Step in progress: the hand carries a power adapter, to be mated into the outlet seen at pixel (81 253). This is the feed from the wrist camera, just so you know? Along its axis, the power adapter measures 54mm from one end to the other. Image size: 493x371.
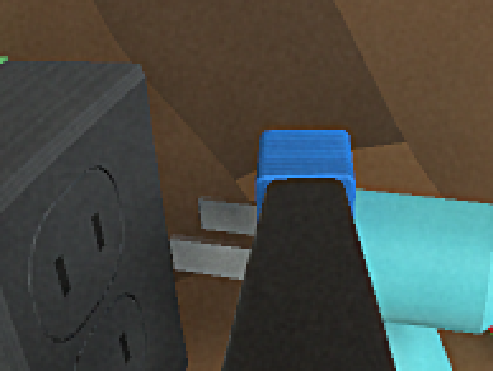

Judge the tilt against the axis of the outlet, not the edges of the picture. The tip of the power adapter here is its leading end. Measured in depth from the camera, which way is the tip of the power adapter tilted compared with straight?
Away from the camera
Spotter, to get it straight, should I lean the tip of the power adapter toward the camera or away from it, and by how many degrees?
Toward the camera, 2°
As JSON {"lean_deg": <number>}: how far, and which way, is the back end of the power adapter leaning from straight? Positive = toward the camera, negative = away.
{"lean_deg": 2}
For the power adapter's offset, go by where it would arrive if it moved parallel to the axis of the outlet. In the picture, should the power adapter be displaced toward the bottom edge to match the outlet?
Yes
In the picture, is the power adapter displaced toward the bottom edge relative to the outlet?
No
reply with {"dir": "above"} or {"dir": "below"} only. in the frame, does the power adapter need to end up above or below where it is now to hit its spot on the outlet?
{"dir": "below"}
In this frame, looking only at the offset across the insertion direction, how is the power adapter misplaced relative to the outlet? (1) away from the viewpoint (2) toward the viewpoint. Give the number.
1
